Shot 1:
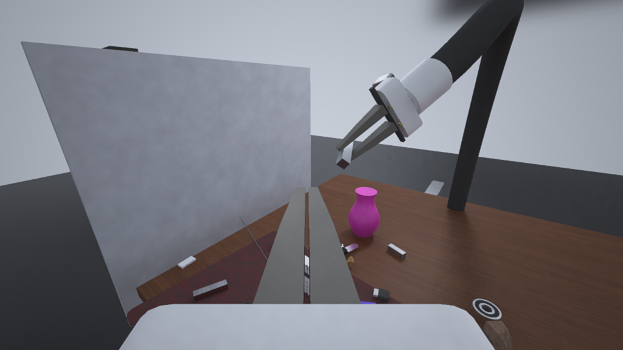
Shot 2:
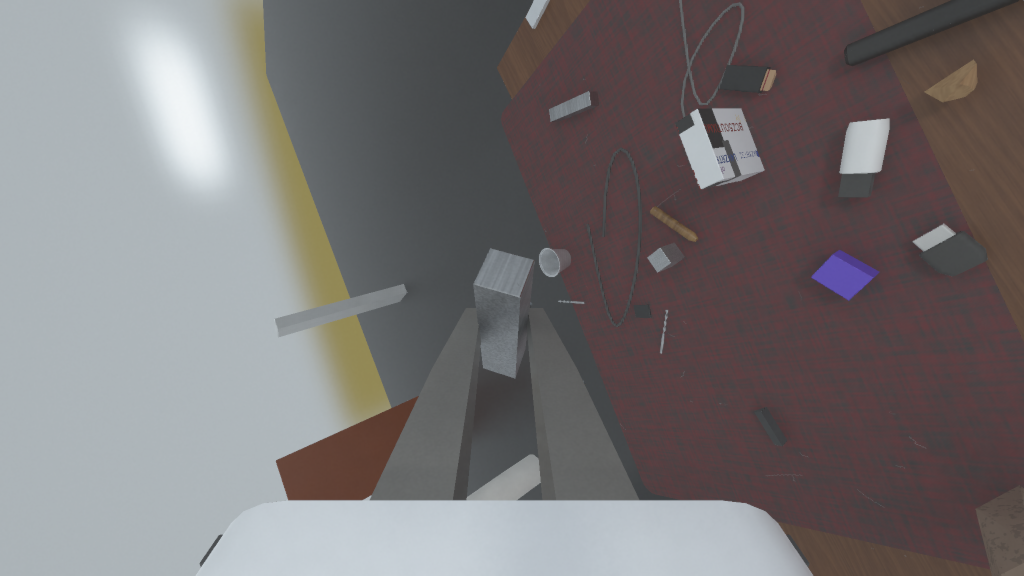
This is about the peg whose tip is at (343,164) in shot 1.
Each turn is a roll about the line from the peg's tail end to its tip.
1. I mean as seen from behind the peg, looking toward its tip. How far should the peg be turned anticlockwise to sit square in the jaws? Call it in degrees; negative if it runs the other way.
19
